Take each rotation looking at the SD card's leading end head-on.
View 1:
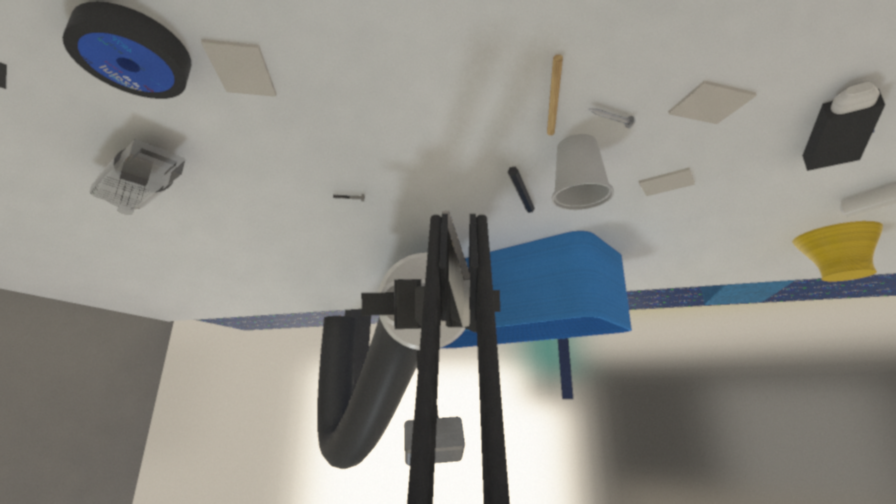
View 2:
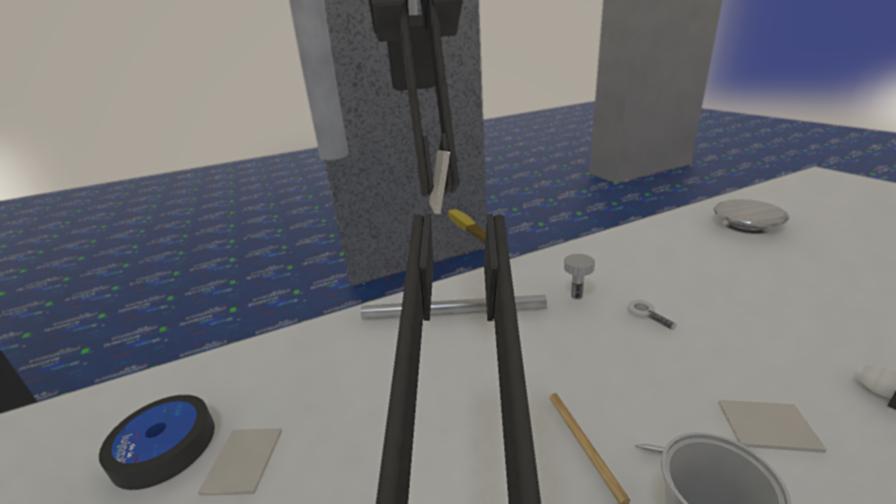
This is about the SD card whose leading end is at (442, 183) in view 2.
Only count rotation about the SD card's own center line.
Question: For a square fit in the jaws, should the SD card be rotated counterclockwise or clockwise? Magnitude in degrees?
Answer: 15° counterclockwise

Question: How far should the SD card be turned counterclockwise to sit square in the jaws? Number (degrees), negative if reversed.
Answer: 15
